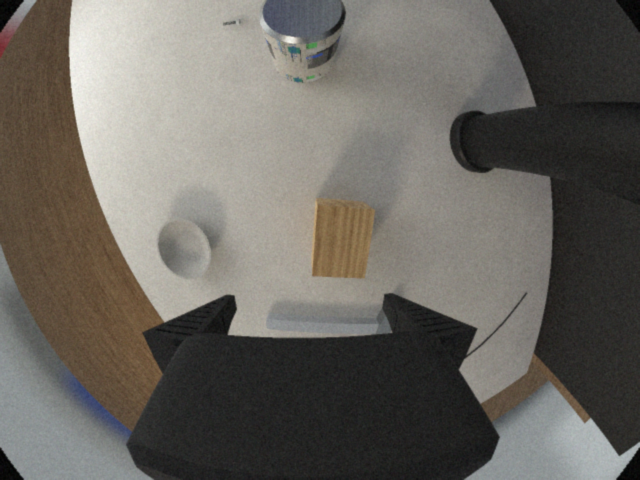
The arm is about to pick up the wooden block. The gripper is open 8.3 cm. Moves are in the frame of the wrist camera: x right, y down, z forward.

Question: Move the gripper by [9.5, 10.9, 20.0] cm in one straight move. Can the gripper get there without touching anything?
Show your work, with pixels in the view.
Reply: Path of the gripper's tip: [309, 303] to [379, 336]
Height above the table: 18.2 cm to 2.9 cm
Nothing is in the way.
Answer: Yes.

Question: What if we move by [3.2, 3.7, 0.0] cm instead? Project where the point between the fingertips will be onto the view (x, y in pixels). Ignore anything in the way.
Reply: [364, 360]

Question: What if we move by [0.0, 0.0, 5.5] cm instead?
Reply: [312, 284]

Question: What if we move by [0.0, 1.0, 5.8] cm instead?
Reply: [312, 296]

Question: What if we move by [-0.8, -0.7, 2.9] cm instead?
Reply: [299, 281]

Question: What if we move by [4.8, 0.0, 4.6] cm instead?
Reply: [376, 286]

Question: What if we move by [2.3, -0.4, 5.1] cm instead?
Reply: [342, 280]

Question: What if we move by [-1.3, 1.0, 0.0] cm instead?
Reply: [287, 320]

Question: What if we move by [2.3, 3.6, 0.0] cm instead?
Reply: [350, 360]
